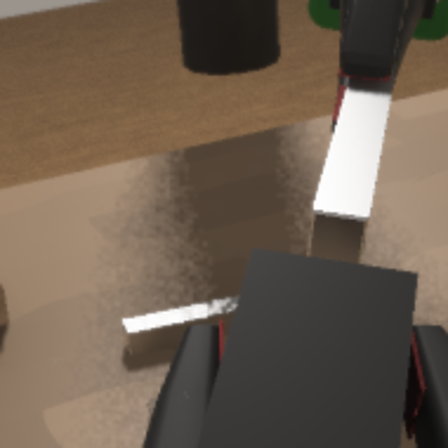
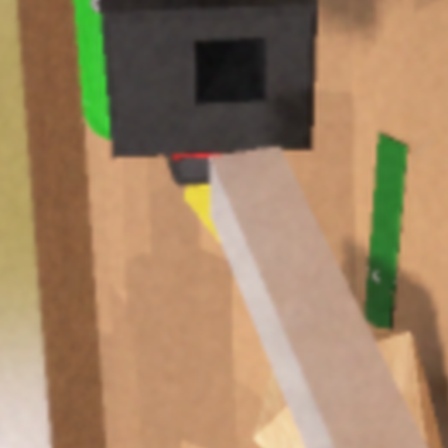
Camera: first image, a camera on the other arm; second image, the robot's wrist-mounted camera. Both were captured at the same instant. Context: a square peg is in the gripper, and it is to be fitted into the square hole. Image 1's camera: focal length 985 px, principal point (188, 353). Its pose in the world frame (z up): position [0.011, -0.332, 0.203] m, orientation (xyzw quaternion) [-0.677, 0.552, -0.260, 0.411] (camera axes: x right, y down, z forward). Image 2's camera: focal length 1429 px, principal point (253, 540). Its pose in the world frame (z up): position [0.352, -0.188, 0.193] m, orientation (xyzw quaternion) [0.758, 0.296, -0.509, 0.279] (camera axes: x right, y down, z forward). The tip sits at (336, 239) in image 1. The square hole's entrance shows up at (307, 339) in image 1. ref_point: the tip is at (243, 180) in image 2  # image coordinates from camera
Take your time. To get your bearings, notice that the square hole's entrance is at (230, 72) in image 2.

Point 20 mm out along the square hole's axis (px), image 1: (322, 264)
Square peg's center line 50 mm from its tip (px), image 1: (360, 133)
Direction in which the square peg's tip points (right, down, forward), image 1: [-0.23, 0.58, -0.78]
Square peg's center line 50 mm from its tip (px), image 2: (343, 402)
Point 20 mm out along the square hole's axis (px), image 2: (239, 140)
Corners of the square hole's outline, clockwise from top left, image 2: (195, 41), (265, 38), (264, 101), (197, 104)
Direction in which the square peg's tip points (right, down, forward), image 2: [-0.26, -0.73, 0.64]
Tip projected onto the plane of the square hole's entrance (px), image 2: (231, 81)
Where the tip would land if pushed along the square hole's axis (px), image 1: (316, 341)
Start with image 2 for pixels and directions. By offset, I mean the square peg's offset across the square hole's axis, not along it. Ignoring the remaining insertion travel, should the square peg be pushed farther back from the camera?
No.
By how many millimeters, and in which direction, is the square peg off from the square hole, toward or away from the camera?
1.7 mm away from the camera
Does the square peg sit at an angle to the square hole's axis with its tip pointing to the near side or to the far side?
Near side
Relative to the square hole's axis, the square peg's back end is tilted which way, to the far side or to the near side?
Far side
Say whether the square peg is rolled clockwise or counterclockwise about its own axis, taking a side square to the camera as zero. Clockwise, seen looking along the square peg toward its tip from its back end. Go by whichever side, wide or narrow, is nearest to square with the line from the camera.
Clockwise
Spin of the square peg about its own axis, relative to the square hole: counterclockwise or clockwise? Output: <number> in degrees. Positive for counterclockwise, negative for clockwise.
0
